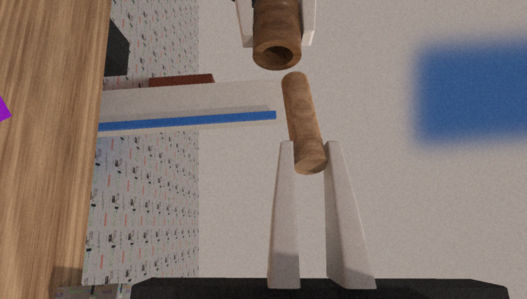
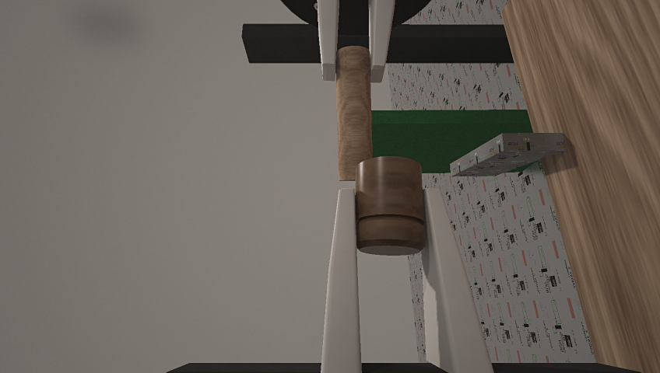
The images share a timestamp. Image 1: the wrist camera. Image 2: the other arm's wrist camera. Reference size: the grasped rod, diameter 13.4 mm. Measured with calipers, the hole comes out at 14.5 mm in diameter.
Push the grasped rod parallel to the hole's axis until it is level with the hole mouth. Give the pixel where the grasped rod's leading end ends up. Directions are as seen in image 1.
[294, 78]
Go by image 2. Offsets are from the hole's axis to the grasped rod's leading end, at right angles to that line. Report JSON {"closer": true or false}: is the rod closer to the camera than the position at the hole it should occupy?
{"closer": false}
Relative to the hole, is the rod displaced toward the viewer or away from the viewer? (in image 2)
Away from the viewer
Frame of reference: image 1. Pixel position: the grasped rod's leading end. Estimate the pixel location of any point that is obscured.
[294, 82]
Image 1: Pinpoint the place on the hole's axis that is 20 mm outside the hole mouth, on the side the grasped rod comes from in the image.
[277, 97]
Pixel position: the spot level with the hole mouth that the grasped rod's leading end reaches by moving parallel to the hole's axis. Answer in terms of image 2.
[355, 185]
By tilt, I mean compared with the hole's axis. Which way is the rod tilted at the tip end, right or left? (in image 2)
Right
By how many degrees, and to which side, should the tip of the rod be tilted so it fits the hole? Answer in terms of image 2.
2° to the left
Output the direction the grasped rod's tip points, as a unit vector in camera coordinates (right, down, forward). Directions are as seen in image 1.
[-0.06, -0.81, 0.58]
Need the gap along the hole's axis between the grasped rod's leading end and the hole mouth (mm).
2.3 mm
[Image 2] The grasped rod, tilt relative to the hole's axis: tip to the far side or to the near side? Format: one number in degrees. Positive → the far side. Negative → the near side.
19
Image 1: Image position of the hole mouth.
[276, 56]
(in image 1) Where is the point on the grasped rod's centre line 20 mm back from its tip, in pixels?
[300, 111]
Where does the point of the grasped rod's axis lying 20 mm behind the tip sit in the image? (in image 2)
[354, 129]
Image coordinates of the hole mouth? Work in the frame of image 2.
[388, 169]
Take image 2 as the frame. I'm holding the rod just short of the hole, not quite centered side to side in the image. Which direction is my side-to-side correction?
Rightward.
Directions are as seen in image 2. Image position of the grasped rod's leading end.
[355, 180]
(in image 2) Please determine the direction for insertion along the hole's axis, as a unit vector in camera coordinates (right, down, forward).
[-0.05, 0.94, -0.34]
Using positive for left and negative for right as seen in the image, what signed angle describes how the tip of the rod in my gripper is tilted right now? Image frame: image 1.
6°
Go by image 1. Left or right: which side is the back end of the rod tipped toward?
Right
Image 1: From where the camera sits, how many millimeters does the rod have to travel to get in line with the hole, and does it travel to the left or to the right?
8.0 mm, to the left
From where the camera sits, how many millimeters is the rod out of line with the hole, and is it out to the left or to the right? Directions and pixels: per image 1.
8.0 mm, to the right
